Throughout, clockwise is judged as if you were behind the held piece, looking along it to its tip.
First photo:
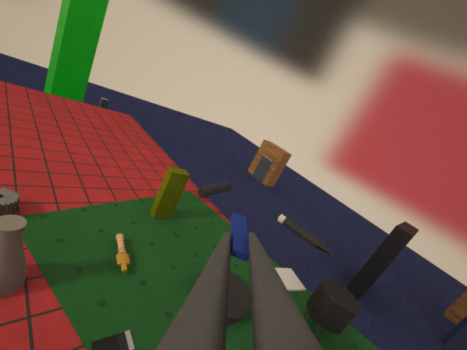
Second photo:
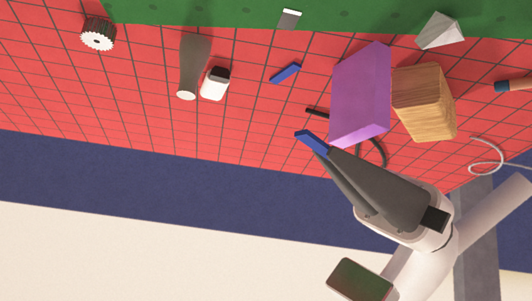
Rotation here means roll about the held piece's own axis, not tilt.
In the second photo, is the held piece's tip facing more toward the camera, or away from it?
Toward

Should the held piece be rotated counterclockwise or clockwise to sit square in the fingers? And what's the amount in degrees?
26 degrees counterclockwise
